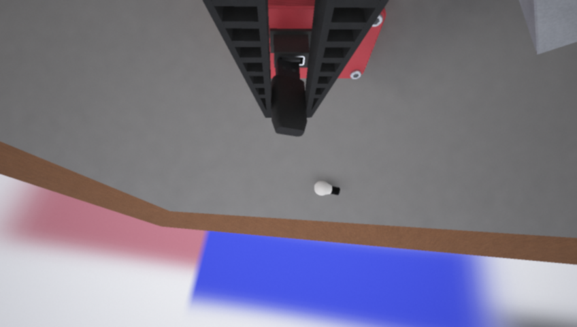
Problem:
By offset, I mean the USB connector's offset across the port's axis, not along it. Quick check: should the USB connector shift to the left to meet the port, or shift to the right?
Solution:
It should shift to the right.
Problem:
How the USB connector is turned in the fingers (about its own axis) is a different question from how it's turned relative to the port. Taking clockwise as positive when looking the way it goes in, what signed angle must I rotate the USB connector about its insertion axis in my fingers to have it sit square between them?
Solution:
-17°
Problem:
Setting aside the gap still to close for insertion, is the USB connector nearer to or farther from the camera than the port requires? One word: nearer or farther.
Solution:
farther
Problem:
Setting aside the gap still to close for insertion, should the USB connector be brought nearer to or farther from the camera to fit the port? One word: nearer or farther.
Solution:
nearer
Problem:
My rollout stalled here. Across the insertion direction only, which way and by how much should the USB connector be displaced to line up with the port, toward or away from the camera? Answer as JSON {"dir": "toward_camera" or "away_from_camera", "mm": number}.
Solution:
{"dir": "toward_camera", "mm": 2}
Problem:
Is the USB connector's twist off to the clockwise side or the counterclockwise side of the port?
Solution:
clockwise
